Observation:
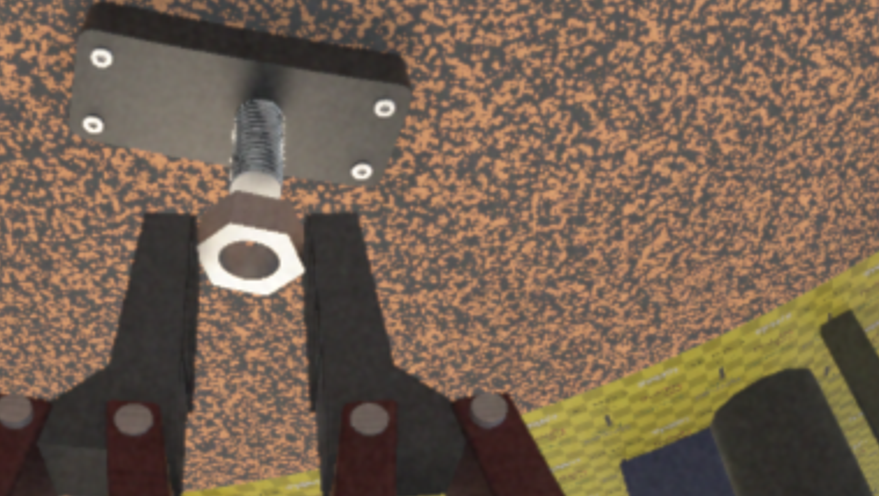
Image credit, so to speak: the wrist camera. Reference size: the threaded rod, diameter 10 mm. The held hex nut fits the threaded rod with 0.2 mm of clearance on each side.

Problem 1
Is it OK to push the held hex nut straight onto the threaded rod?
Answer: No. Tilt the held hex nut's rear end 3.9° right, pivoting on its leading end. Then guide it straight on.
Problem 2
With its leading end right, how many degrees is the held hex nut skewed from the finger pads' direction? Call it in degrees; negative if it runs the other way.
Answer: 6.0
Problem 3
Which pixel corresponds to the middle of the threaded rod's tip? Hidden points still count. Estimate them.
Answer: (255, 190)
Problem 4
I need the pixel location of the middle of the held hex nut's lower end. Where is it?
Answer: (254, 225)
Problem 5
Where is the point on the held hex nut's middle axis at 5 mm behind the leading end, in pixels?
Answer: (251, 246)
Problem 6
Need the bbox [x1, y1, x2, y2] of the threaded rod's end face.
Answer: [229, 171, 282, 208]
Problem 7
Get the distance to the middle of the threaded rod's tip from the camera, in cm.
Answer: 15.4 cm
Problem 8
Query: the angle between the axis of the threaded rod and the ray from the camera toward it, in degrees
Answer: 43.4°
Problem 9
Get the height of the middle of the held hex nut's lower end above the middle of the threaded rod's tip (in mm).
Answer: 9.1 mm
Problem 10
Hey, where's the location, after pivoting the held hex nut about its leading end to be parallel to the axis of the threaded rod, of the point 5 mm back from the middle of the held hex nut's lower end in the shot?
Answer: (253, 246)
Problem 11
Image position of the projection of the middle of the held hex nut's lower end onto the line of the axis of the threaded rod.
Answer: (254, 225)
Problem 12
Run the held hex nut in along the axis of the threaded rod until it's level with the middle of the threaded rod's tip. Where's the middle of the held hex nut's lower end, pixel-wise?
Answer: (255, 190)
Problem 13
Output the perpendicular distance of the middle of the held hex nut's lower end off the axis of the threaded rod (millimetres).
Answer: 0.1 mm
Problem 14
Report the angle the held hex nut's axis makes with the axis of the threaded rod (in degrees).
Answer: 3.9°
